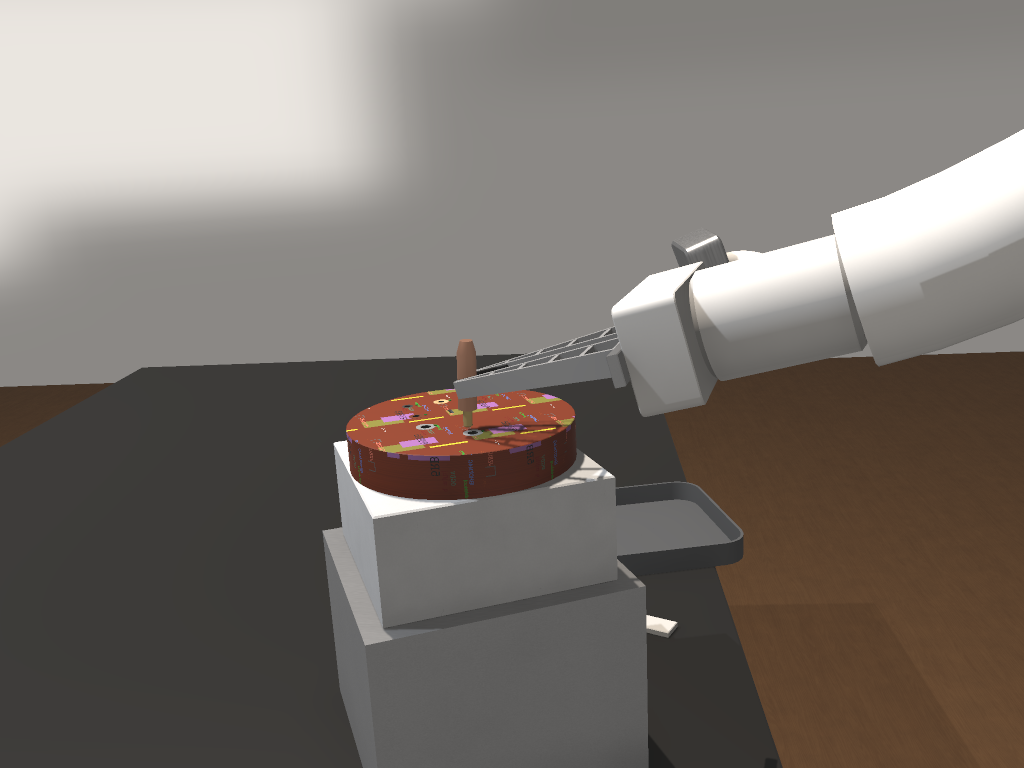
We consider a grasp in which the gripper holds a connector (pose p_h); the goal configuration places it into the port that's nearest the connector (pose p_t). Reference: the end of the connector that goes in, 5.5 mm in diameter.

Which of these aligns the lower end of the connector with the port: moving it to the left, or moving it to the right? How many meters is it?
right, 0.0025 m
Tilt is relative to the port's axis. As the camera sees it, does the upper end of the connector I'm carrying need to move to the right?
No
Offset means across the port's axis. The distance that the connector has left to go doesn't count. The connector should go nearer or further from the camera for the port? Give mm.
Nearer, 6.0 mm.
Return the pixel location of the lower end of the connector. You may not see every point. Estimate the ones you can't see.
(468, 426)
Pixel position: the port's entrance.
(472, 432)
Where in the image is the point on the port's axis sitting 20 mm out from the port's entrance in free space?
(470, 399)
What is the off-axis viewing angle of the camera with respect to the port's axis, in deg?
72°
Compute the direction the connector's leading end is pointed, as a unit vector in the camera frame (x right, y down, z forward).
[0.01, 0.96, 0.29]
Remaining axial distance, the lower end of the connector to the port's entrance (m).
0.0021 m
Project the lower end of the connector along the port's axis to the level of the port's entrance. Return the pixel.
(468, 429)
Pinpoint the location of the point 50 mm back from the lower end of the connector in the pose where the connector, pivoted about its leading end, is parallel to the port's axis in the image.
(462, 342)
